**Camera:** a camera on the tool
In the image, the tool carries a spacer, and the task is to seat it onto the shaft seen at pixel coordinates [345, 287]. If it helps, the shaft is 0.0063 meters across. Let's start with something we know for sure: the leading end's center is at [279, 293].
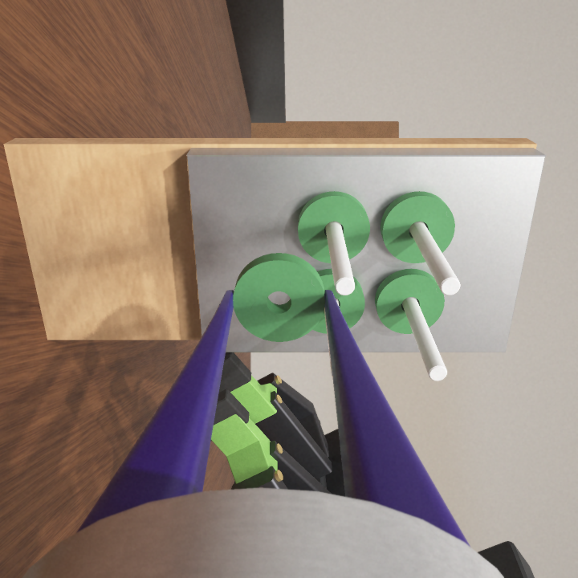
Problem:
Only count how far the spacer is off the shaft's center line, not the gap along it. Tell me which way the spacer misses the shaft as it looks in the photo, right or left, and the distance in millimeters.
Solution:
Left, 20.6 millimeters
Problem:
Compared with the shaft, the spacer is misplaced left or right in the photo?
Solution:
Left
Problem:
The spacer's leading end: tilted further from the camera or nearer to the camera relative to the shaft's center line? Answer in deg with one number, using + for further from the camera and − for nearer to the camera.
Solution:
1
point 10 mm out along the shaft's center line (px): [347, 302]
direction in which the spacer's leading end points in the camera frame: [0.01, -0.44, 0.90]
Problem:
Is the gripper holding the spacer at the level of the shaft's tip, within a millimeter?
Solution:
yes
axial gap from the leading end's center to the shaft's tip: 0.4 mm
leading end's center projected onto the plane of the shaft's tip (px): [279, 293]
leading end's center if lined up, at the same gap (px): [345, 287]
